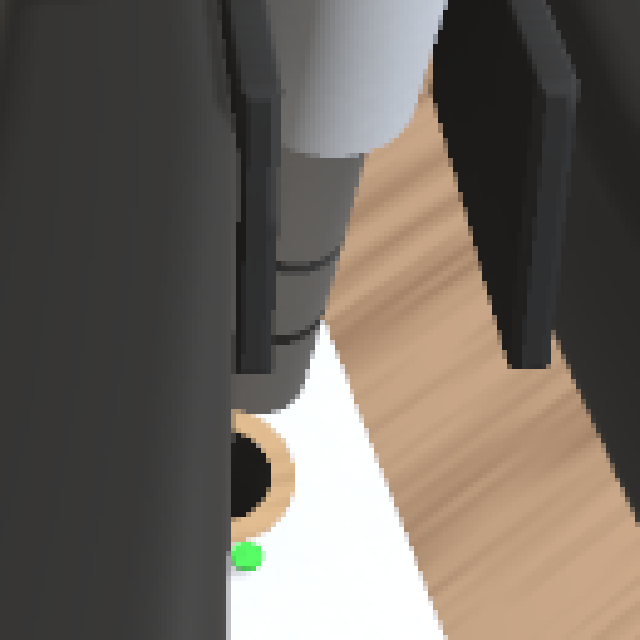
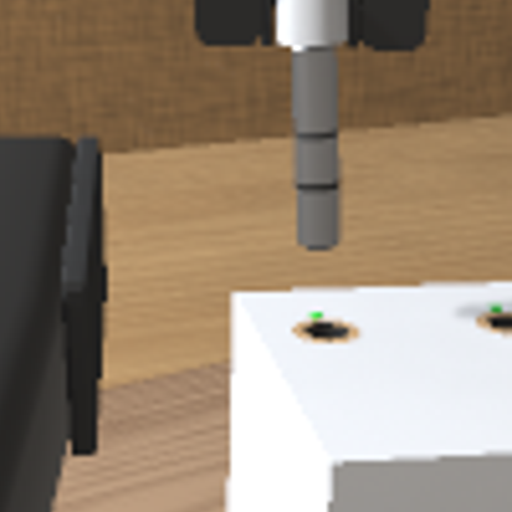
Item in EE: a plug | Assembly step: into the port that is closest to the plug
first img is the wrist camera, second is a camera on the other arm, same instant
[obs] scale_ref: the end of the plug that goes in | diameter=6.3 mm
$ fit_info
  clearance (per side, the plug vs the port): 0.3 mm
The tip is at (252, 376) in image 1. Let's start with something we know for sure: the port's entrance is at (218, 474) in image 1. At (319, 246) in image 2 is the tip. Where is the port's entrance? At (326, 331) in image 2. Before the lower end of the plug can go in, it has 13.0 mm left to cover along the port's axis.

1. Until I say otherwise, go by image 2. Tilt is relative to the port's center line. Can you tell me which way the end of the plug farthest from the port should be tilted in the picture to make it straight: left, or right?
Right
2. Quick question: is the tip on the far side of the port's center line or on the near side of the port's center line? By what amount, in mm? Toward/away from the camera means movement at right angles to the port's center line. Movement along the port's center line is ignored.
0.4 mm to the far side
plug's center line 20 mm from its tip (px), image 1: (297, 190)
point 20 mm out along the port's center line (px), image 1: (232, 309)
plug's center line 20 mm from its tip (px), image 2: (315, 111)
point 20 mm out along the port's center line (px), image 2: (332, 200)
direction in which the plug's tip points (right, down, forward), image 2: [0.06, 0.96, 0.29]
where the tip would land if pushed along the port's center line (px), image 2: (316, 329)
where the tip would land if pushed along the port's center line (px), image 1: (242, 479)
